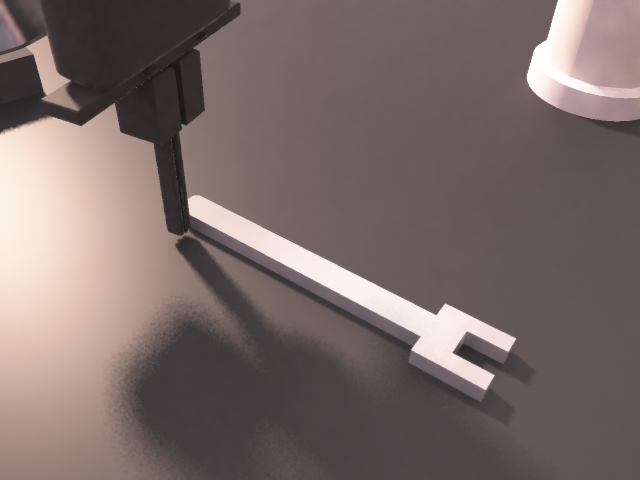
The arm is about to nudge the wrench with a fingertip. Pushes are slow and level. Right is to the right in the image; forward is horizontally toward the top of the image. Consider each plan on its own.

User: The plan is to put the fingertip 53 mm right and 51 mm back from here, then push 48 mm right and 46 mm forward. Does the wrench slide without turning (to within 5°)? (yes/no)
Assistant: no

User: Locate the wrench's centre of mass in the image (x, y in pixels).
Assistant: (339, 286)

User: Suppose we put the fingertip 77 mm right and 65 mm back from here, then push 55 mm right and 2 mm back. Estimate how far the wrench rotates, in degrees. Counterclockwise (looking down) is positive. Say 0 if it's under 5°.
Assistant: 12

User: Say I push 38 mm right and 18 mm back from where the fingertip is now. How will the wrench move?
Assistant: It slides along with almost no turn.

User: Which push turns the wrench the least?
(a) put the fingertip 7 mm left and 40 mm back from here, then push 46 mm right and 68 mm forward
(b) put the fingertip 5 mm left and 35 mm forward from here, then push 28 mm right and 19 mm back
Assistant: (b)

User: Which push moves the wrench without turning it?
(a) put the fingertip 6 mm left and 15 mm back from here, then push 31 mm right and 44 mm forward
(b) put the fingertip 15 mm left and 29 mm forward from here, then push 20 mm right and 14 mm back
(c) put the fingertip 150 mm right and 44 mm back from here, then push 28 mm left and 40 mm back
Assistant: (b)

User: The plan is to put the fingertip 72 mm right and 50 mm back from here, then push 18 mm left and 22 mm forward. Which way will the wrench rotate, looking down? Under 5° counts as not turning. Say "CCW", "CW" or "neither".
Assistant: neither
